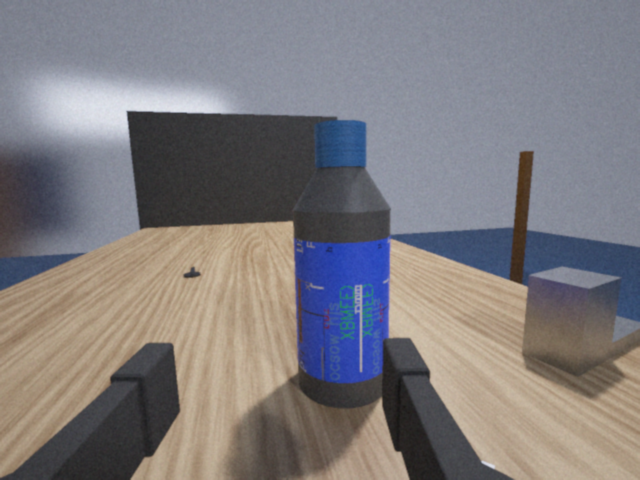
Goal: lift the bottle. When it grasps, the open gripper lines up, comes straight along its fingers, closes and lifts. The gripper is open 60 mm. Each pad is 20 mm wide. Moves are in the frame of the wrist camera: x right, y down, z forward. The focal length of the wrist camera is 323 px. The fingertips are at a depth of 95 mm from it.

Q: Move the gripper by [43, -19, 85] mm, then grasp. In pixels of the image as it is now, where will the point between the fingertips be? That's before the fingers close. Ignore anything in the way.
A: [376, 278]

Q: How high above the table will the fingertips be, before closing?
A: 66 mm

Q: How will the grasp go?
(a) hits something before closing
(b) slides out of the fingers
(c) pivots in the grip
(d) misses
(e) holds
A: a

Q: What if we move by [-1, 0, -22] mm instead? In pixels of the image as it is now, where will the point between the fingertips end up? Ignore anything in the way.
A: [262, 416]

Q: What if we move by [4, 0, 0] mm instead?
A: [293, 375]

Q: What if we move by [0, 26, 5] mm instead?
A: [282, 453]

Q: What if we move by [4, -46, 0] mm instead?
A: [292, 218]

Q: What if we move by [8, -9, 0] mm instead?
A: [308, 346]

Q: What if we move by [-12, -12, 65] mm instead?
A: [271, 296]

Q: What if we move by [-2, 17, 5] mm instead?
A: [275, 423]
